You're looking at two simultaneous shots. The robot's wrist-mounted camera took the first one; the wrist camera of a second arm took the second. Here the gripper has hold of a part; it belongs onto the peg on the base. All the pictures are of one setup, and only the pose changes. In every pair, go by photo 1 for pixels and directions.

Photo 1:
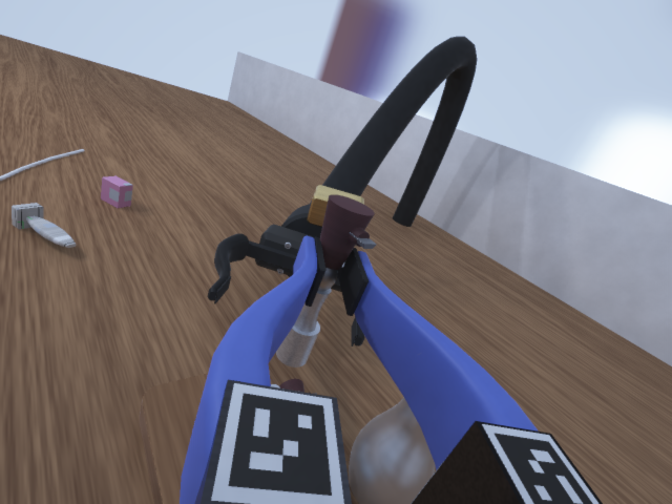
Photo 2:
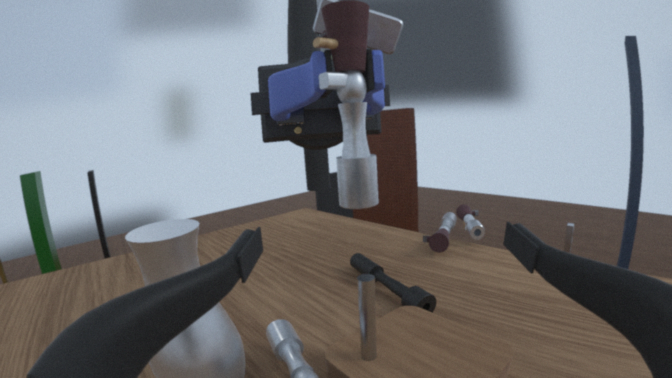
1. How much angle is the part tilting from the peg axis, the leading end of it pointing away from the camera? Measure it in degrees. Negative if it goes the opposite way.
-1
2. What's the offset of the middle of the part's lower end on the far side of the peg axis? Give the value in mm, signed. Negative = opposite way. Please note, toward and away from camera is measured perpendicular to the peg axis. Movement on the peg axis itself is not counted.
-4.7

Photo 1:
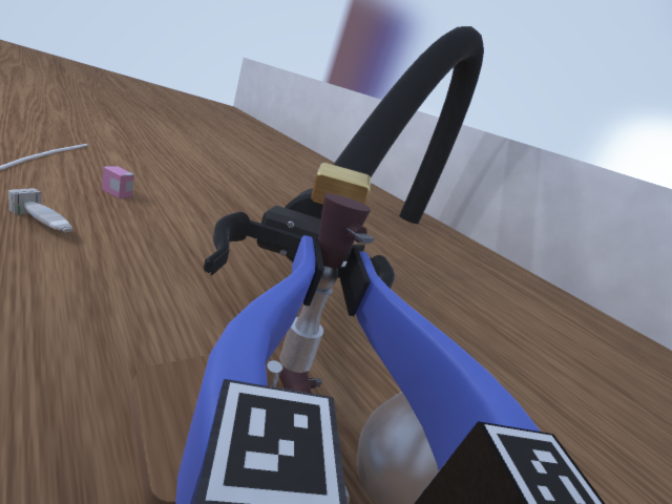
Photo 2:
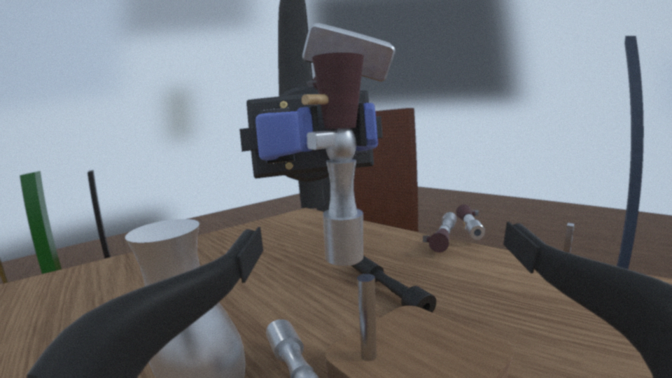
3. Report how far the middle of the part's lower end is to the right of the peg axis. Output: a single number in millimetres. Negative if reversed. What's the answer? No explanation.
8.1
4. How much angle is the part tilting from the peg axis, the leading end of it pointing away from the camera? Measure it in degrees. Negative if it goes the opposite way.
-3
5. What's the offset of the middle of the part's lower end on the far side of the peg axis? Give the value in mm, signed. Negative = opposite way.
-1.4

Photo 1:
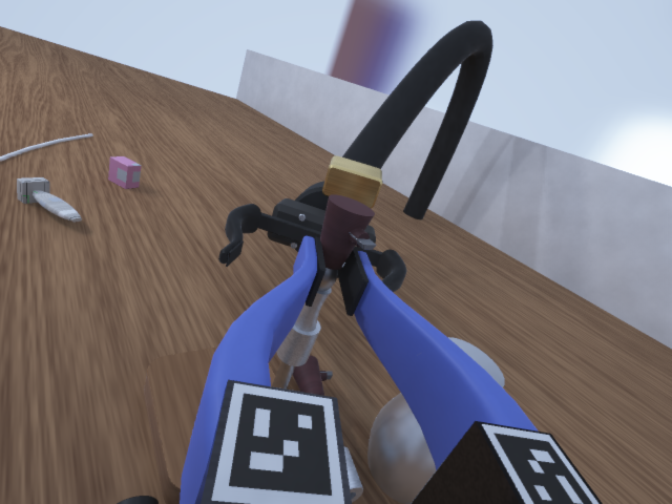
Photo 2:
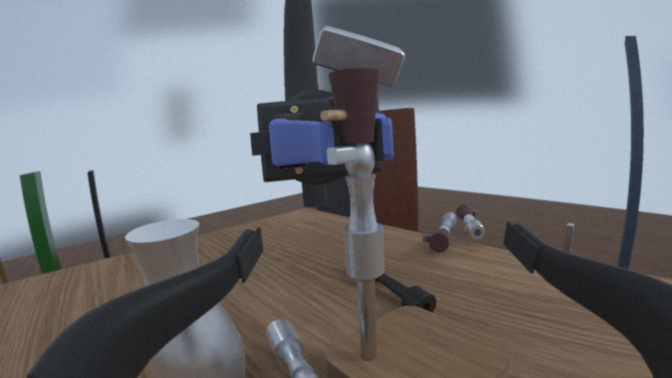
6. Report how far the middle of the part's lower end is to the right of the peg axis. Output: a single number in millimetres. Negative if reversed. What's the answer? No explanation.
0.0
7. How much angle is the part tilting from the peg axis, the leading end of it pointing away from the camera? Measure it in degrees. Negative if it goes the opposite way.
0
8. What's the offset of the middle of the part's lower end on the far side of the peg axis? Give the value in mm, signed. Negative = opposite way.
0.0

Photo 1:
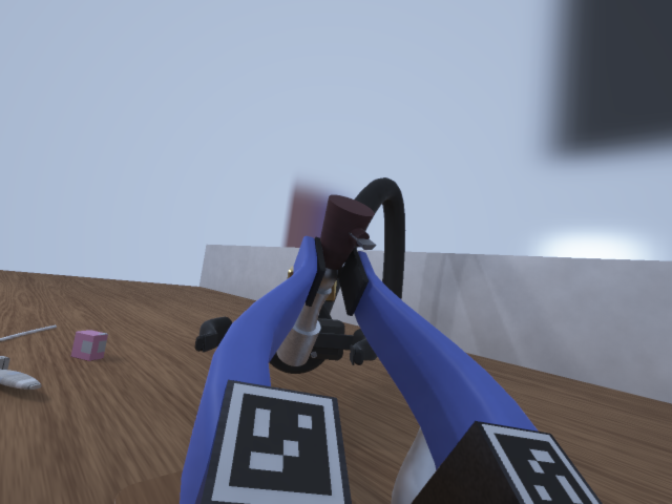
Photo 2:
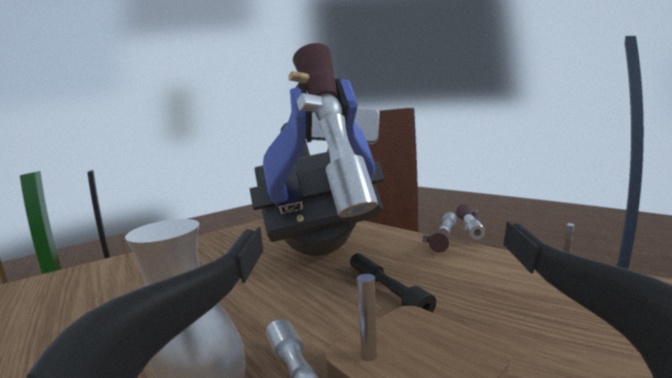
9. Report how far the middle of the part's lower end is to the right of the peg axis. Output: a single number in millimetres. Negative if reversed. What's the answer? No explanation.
1.8
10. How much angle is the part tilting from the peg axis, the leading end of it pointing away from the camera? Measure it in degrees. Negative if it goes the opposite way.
30
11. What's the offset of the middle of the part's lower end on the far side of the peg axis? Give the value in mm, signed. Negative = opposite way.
3.5
